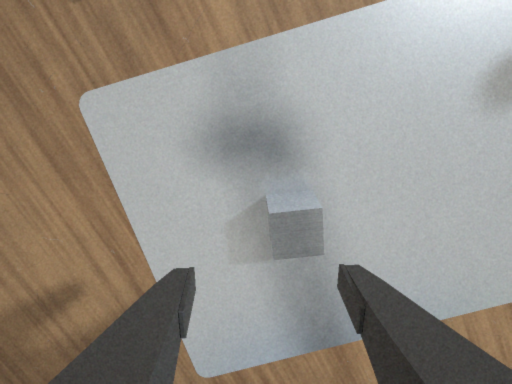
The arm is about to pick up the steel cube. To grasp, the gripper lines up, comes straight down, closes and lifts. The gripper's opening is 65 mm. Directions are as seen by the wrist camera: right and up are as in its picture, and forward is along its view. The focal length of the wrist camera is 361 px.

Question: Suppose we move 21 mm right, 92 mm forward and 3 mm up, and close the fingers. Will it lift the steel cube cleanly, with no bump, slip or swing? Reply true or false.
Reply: true
